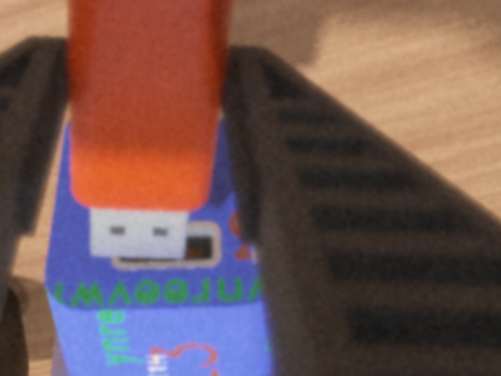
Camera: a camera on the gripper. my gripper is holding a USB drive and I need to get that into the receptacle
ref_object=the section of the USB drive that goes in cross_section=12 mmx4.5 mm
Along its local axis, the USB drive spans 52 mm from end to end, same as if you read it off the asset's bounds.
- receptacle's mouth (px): [166, 245]
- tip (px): [138, 243]
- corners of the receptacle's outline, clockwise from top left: [120, 230], [212, 227], [213, 260], [118, 263]
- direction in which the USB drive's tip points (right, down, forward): [-0.08, 0.77, 0.63]
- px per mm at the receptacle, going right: 7.4
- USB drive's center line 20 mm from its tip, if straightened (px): [124, 141]
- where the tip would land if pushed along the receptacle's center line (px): [140, 260]
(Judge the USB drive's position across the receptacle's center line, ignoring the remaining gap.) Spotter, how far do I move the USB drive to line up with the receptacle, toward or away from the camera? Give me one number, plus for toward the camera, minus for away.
-1.8 mm
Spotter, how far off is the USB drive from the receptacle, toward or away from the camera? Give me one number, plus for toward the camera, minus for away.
+1.8 mm
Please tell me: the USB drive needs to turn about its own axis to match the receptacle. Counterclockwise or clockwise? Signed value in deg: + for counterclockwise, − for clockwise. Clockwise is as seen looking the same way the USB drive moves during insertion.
0.0
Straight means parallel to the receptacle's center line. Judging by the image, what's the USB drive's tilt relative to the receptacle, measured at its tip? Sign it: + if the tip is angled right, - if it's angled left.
-6.4°
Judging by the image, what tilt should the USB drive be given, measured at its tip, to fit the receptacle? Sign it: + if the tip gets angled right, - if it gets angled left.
6.4°
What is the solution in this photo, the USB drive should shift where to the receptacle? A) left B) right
B
